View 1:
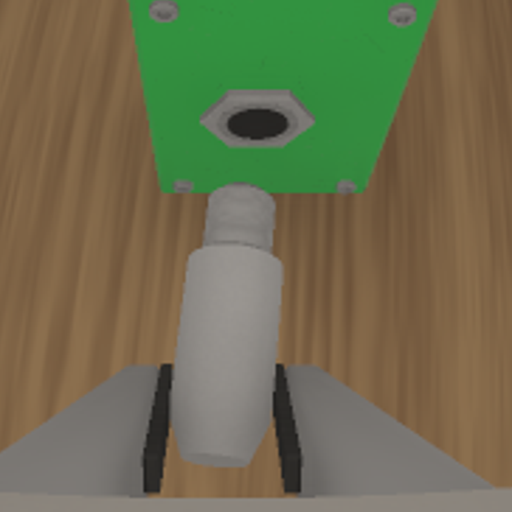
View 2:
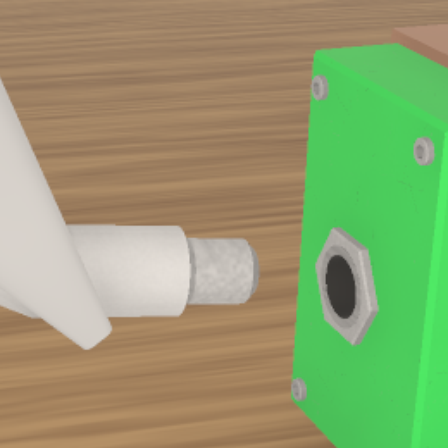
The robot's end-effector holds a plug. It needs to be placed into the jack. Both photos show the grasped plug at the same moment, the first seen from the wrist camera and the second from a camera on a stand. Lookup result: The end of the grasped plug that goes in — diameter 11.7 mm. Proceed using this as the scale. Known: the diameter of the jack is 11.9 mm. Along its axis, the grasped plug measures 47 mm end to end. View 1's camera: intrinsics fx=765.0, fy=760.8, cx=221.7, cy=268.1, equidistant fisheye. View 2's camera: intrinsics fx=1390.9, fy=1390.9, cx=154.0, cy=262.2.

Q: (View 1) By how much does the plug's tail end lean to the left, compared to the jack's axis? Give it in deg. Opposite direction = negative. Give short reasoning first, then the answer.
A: Tip at (242, 194)
30 mm back along its center line: (225, 356)
If it were straight, that would be at (244, 362)
The difference has a component of 18.0 px to the left
At about 6.25 px/mm, that's 18.0 / 6.25 = 2.9 mm
Its tail end leans asin(2.9 / 30) = 6° that way, so its tip points to the right
Answer: 6

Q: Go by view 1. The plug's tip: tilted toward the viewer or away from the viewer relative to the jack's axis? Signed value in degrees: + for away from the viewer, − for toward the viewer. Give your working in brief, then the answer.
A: If it were straight, the plug would be seen about 65° from end-on
It's seen about 59° from end-on
Its tail end leans 65 - 59 = 6° toward the viewer, so its tip points away from the viewer
Answer: 6

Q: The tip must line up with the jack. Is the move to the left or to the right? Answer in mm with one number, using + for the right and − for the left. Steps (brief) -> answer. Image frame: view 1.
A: Tip at (242, 194), jack at (257, 124)
Gap along the axis ≈ 16.7 mm
Pushed straight in, it lands at (241, 113)
Its miss has a component of 15.8 px to the left
Scale that way ≈ 5.37 px/mm
Offset = 15.8 / 5.37 = 2.9 mm
Answer: 2.9

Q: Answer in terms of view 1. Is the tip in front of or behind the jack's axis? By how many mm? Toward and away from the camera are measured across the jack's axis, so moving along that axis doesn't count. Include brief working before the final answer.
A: View 1: tip at (242, 194), jack at (257, 124)
View 2: tip at (251, 271), jack at (340, 286)
Let g be the gap along the axis, d the offset away from view 1's camera, and s the offset to the right in view 1
s ≈ -2.9 mm
In view 1 it looks 12.2 mm out along the axis: 0.86 g + 0.5 d + 0.01 s = 12.2
In view 2 it looks -5.1 mm across the axis (down is positive): 0.91 d + 0.42 s = -5.1
Solving: g = 16.7 mm, d = -4.3 mm
Answer: In front, 4.3 mm
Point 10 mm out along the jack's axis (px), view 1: (258, 171)
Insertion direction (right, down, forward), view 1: [0.00, -0.94, 0.33]
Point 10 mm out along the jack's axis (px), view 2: (291, 294)
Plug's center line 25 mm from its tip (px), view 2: (116, 271)
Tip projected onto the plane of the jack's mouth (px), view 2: (334, 259)
